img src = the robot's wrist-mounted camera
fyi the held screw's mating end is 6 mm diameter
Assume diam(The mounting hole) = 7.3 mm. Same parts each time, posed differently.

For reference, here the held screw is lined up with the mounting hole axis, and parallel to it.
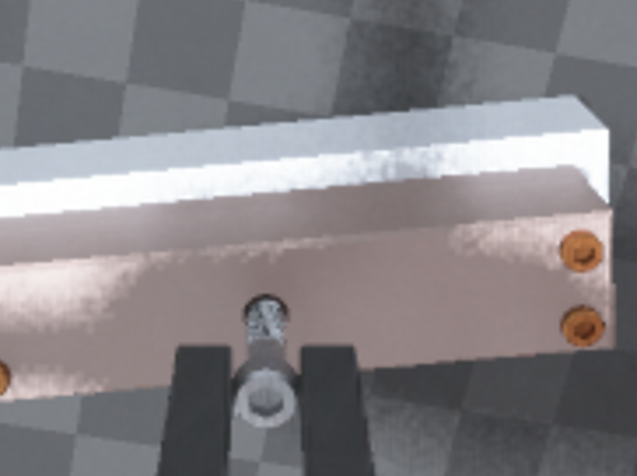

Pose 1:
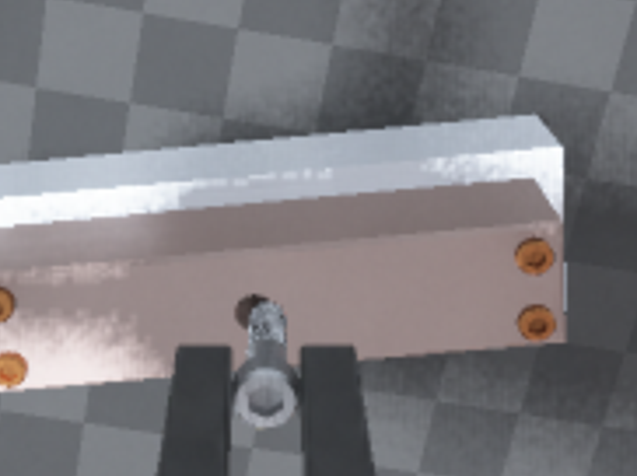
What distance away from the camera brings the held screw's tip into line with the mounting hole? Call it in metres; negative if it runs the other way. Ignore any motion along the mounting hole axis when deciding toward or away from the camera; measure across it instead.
+0.0094

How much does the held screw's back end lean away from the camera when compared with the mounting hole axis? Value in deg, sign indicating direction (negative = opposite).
-1

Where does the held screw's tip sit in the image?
[268, 317]

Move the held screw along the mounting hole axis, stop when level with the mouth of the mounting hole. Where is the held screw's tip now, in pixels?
[268, 265]

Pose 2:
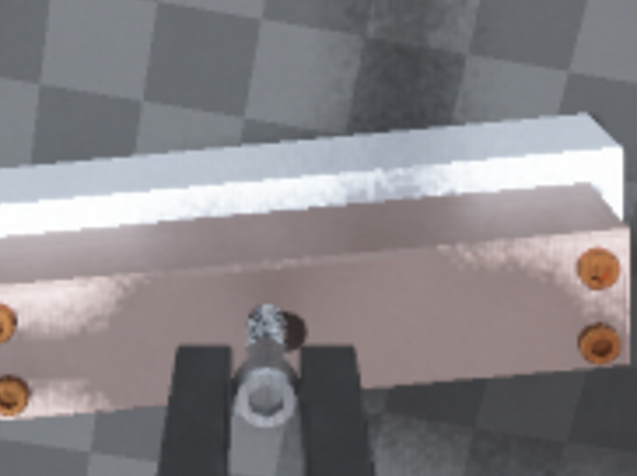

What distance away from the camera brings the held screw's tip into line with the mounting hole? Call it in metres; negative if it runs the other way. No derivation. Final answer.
+0.0024

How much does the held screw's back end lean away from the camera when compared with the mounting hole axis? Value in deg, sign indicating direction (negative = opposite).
-1

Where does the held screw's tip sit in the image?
[265, 320]

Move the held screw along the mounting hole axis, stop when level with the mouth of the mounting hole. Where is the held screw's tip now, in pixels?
[265, 319]

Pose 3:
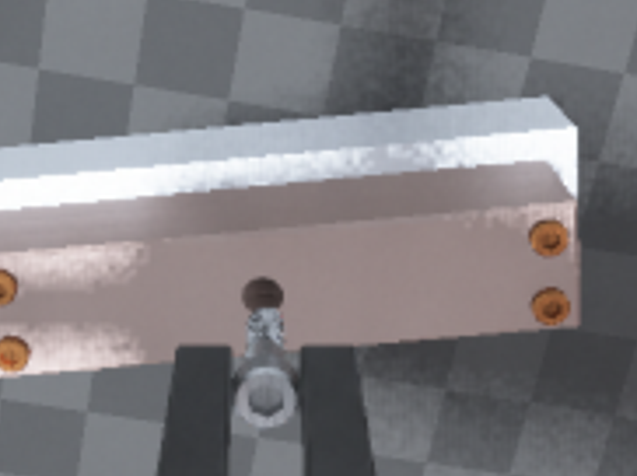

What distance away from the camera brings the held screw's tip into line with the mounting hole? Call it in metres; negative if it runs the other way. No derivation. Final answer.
+0.0036

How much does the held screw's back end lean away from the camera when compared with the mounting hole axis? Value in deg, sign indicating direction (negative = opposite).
-4

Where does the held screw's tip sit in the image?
[265, 323]

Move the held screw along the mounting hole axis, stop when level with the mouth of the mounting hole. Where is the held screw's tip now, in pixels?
[265, 277]

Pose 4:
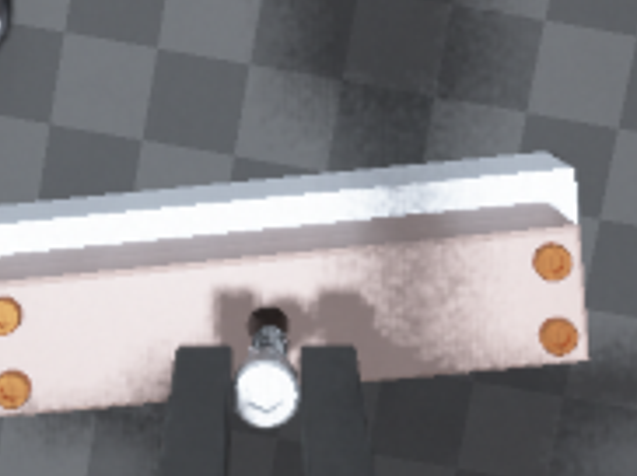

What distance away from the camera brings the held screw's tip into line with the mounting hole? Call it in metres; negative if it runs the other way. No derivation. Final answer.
+0.0021

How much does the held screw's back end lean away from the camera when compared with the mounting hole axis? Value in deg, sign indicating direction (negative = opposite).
-3

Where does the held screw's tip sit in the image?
[270, 344]

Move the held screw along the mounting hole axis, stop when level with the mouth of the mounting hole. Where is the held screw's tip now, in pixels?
[269, 314]
